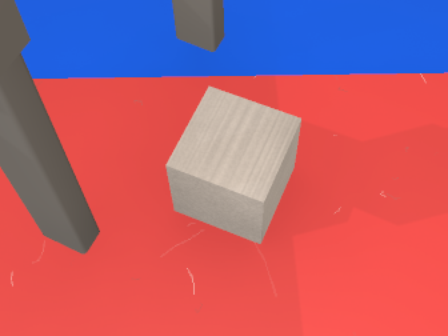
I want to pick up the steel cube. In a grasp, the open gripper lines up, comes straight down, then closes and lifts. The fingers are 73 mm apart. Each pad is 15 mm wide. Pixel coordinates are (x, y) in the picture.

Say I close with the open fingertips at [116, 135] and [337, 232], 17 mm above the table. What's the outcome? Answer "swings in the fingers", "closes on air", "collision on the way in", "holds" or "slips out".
holds
